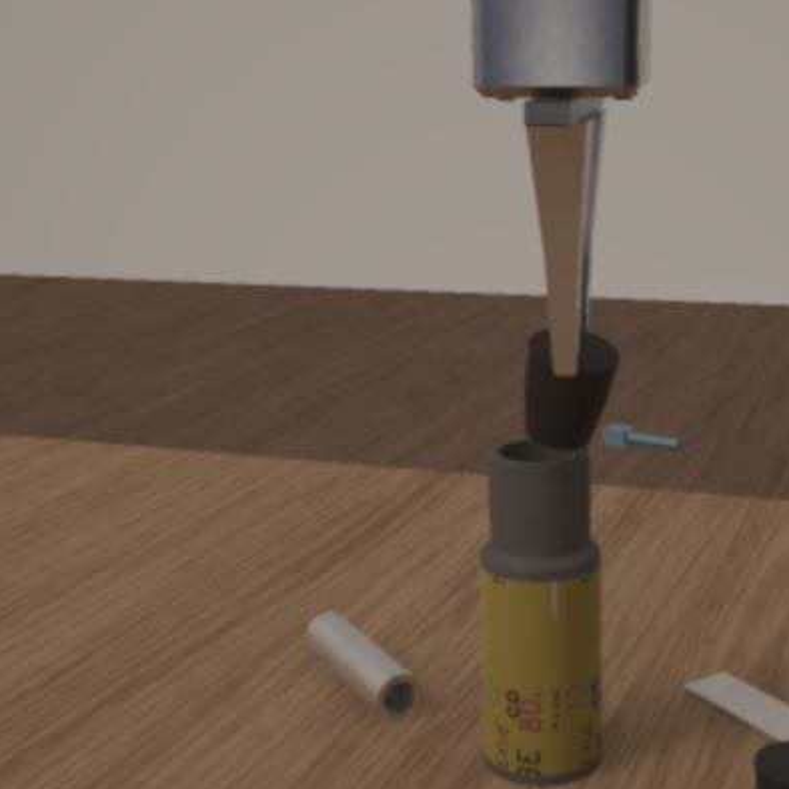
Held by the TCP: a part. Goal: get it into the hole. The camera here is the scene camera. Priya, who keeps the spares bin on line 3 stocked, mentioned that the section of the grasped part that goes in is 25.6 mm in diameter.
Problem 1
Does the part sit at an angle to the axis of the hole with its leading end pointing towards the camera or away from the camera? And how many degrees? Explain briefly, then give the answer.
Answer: If it were straight, the part would be seen about 75° from end-on
It's seen about 60° from end-on
Its tail end leans 75 - 60 = 15° towards the camera, so its leading end points away from the camera
Answer: 15° away
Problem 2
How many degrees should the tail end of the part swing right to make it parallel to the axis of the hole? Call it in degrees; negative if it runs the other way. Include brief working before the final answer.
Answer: Leading end at (558, 431)
10 mm back along its center line: (563, 403)
If it were straight, that would be at (557, 399)
The difference has a component of 5.8 px right
At about 3.35 px/mm, that's 5.8 / 3.35 = 1.7 mm
Its tail end leans asin(1.7 / 10) = 10° that way, so its leading end points left
Answer: -10
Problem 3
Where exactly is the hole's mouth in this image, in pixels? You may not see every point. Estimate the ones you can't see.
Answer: (538, 450)
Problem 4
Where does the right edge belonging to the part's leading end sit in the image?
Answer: (592, 436)
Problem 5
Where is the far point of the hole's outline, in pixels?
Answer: (538, 439)
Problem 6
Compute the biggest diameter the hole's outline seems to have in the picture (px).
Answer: 83
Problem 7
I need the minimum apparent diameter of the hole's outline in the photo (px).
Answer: 23
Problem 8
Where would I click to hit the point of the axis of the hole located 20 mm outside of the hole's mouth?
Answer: (537, 387)
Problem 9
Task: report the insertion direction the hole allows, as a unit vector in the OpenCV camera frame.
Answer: [0.02, 0.97, 0.26]
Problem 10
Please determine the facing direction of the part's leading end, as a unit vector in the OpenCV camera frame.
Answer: [-0.15, 0.85, 0.50]
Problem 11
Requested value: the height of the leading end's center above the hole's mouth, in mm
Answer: 8.9
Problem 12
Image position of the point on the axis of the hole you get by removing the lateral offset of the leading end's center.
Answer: (538, 422)
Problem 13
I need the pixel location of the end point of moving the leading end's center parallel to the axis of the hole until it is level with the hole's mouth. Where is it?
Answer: (558, 460)
